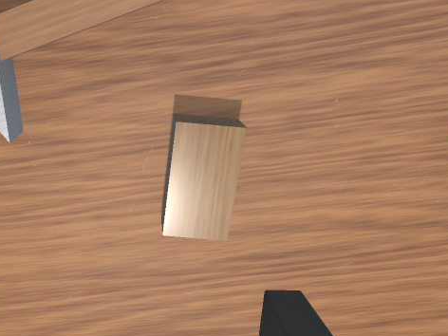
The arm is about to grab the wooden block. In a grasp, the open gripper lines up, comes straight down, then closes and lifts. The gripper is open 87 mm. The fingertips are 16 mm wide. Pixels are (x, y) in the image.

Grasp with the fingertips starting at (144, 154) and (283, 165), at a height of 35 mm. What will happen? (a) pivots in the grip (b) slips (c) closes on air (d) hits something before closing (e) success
c
